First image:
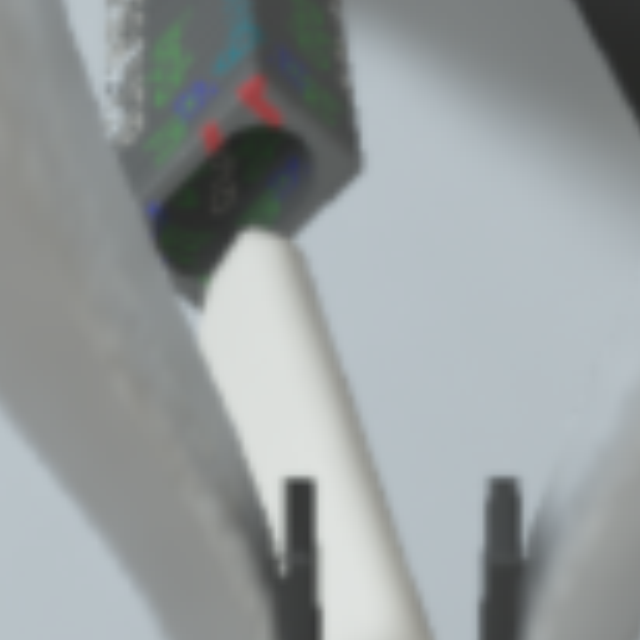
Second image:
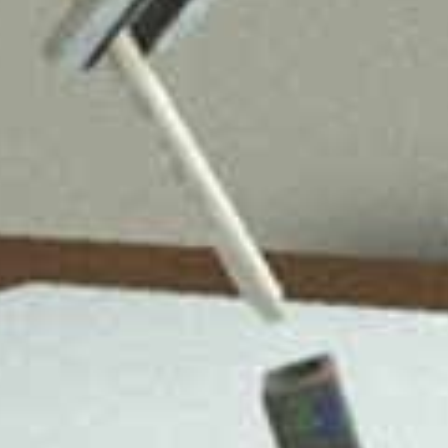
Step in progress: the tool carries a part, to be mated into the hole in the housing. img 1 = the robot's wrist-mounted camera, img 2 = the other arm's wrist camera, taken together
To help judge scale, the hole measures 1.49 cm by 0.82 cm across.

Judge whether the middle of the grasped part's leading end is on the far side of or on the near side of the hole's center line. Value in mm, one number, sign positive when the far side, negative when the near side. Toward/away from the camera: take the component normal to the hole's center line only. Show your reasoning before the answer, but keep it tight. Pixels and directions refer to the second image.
The second image: leading end at (276, 319), hole at (296, 372)
The first image: leading end at (241, 265), hole at (233, 203)
Let g be the gap along the axis, d the offset away from the second image's camera, and s the offset to the right in the second image
s ≈ -0.3 mm
In the second image it looks 8.5 mm out along the axis: 0.98 g + 0.19 d = 8.5
In the first image it looks 0.3 mm across the axis (right is positive): -0.64 d - 0.77 s = 0.3
Solving: g = 8.7 mm, d = -0.1 mm
Answer: -0.1

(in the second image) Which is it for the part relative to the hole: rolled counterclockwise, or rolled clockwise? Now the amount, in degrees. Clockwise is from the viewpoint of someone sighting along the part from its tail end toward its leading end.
Counterclockwise, 13°

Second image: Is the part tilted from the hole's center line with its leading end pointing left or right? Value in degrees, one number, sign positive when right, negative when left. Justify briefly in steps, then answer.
Leading end at (276, 319)
30 mm back along its center line: (178, 152)
If it were straight, that would be at (216, 135)
The difference has a component of 41.0 px left
At about 6.48 px/mm, that's 41.0 / 6.48 = 6.3 mm
Its tail end leans asin(6.3 / 30) = 12° that way, so its leading end points right
Answer: +12

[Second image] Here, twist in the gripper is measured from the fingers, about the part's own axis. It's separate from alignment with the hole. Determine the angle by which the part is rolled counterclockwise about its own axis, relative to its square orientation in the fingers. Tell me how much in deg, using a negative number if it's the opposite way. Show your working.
Across its leading end, its midline runs from (269, 324) to (284, 315)
Square in the fingers, that would run from (271, 324) to (282, 315)
So it's rolled about 33° clockwise
Answer: -33

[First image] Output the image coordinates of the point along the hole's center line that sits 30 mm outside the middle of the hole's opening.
(247, 427)

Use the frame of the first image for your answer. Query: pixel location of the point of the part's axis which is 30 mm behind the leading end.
(329, 549)

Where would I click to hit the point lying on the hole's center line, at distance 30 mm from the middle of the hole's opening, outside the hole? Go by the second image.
(236, 188)

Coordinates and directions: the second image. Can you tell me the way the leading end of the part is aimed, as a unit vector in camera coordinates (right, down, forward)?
[0.51, 0.86, 0.01]

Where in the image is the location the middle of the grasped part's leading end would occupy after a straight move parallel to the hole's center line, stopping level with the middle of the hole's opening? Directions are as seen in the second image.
(294, 372)

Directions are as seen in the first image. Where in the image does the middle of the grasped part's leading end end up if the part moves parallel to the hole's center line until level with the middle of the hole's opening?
(237, 205)

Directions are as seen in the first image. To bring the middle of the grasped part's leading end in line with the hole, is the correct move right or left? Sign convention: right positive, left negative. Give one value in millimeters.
-0.3
